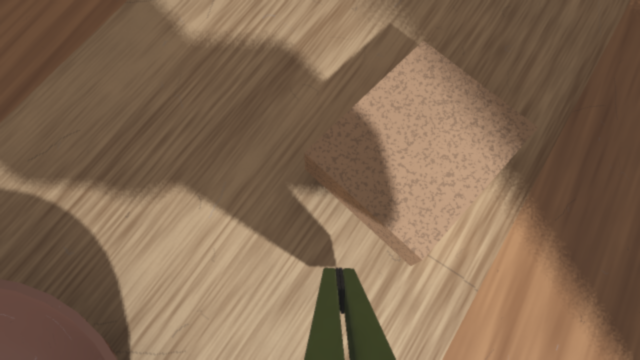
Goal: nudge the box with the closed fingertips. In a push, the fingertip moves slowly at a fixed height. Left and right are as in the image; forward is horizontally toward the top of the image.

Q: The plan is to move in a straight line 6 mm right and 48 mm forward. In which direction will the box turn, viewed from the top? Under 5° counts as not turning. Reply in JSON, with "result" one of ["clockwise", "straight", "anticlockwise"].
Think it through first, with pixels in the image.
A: The push goes from (338, 278) to (349, 173).
In the image, it goes mostly up.
The center of mass is at (417, 149).
The push's line passes left of the center of mass.
Pushing up, left of the center of mass, turns it clockwise.
Answer: {"result": "clockwise"}

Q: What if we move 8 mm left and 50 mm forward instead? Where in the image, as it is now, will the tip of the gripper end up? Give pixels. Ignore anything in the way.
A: (320, 169)
